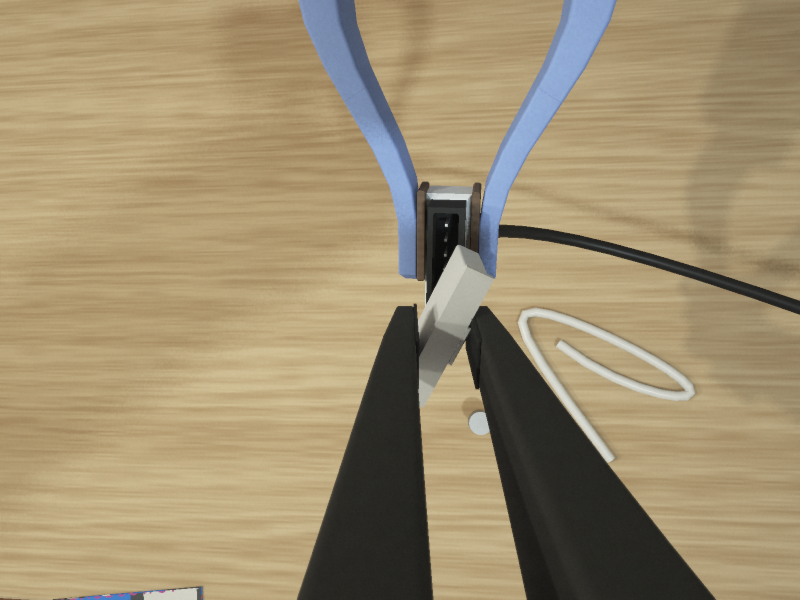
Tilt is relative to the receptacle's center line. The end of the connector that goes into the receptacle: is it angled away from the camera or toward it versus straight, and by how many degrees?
Away from the camera, 2°
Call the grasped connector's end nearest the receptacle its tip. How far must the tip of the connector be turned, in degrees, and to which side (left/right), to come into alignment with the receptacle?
8 degrees, right
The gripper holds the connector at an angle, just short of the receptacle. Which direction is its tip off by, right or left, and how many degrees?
Left, 8 degrees
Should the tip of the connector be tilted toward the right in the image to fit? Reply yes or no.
yes
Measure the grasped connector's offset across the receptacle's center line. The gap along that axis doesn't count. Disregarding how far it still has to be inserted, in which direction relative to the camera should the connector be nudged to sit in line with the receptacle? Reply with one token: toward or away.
toward
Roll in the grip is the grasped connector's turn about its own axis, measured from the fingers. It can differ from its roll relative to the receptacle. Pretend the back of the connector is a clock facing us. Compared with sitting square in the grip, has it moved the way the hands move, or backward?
It has moved the way the hands move, 25°.
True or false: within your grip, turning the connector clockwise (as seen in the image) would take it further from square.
True
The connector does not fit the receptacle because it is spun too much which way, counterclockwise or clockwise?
clockwise
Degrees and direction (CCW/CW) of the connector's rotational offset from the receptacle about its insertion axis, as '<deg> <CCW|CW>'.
25 CW
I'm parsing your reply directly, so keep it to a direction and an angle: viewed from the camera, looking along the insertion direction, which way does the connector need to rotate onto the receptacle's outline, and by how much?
counterclockwise 25°
